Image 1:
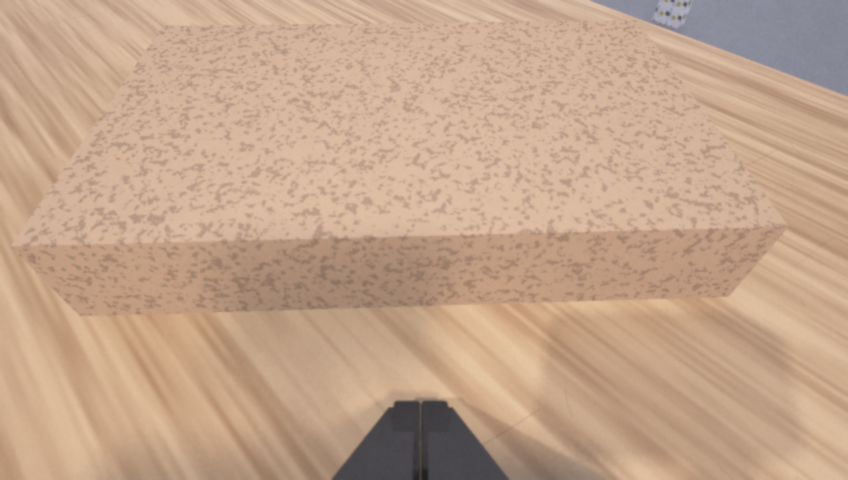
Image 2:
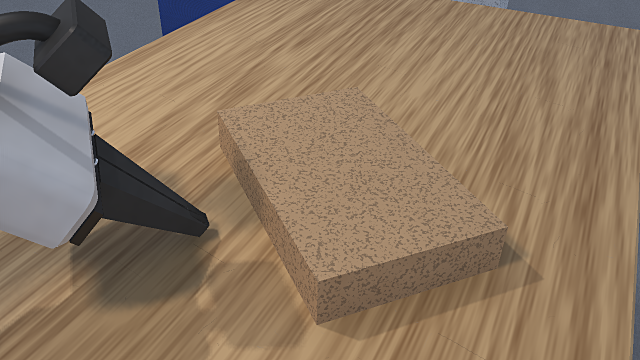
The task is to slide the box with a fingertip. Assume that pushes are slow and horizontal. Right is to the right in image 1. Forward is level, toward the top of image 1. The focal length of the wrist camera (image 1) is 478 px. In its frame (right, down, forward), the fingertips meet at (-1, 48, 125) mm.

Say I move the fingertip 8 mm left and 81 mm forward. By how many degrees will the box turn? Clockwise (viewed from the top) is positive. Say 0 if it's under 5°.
0
